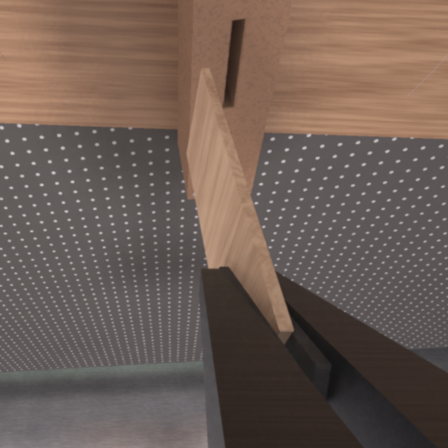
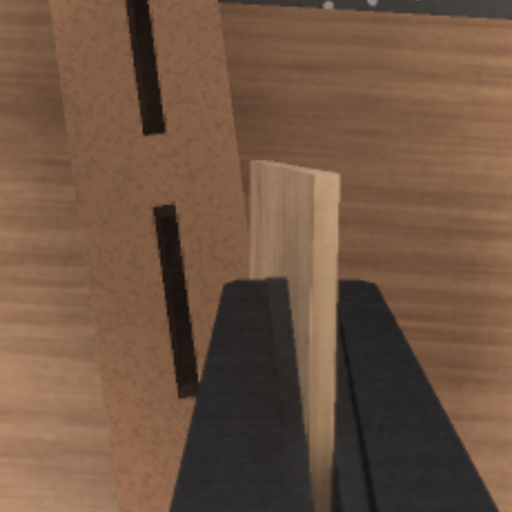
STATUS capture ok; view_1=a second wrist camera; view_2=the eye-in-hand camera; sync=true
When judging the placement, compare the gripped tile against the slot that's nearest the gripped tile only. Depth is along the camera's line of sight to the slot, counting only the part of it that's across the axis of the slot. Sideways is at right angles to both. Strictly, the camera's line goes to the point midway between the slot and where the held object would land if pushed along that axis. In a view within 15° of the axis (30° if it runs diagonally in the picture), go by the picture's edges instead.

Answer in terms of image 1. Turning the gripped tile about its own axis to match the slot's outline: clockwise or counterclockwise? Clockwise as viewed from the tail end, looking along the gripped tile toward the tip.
Counterclockwise

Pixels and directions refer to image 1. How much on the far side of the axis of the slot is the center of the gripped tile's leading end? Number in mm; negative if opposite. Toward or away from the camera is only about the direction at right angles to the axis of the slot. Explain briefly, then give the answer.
Tip at (196, 114), slot at (233, 68)
Gap along the axis ≈ 15.3 mm
Pushed straight in, it lands at (190, 85)
Its miss has a component of 1.8 px farther from the camera
Scale that way ≈ 2.33 px/mm
Offset = 1.8 / 2.33 = 0.8 mm
So: 0.8

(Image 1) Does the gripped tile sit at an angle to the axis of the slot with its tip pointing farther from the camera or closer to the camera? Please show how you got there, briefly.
If it were straight, the gripped tile would be seen about 42° from end-on
It's seen about 35° from end-on
Its tail end leans 42 - 35 = 7° closer to the camera, so its tip points farther from the camera
So: Farther
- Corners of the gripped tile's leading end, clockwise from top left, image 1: (201, 67), (209, 67), (193, 153), (186, 153)
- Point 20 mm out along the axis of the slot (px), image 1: (246, 106)
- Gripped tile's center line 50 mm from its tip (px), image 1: (224, 227)
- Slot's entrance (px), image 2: (176, 301)
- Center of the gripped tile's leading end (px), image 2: (257, 262)
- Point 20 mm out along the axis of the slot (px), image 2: (173, 304)
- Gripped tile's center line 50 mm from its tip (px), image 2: (284, 303)
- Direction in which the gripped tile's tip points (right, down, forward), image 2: [0.00, -0.16, 0.99]
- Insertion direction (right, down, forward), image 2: [0.03, -0.05, 1.00]
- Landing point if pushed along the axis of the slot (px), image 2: (253, 263)

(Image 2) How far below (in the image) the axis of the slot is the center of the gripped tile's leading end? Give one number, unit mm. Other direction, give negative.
-6.8

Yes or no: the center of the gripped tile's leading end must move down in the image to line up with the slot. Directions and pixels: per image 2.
Yes

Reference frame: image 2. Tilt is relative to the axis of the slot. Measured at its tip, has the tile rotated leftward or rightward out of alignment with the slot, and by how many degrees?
Leftward, 2°

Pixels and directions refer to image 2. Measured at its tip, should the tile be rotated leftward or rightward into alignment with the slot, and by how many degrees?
Rightward, 2°

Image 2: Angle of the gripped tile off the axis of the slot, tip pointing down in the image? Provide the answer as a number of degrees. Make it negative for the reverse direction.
-7
